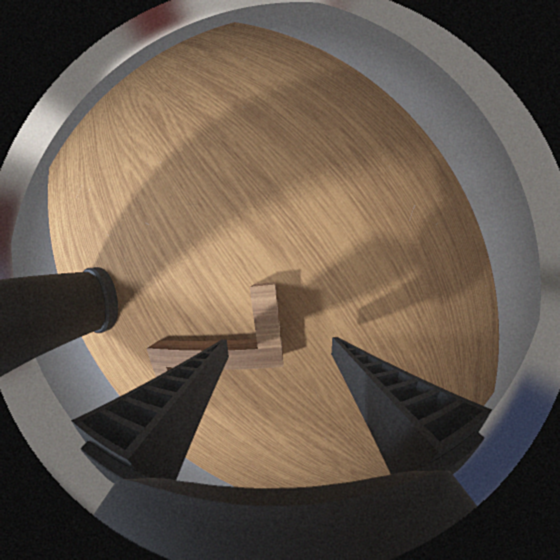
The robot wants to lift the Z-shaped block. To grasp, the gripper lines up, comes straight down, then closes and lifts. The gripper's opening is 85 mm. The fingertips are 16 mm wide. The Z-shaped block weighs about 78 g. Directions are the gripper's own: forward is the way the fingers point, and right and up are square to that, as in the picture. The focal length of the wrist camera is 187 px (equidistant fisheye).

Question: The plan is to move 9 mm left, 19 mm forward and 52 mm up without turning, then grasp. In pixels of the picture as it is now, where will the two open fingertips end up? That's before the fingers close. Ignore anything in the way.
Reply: (219, 283) and (317, 281)

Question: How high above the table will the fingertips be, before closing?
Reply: 17 mm

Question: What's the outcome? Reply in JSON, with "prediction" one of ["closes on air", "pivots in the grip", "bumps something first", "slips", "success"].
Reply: {"prediction": "success"}
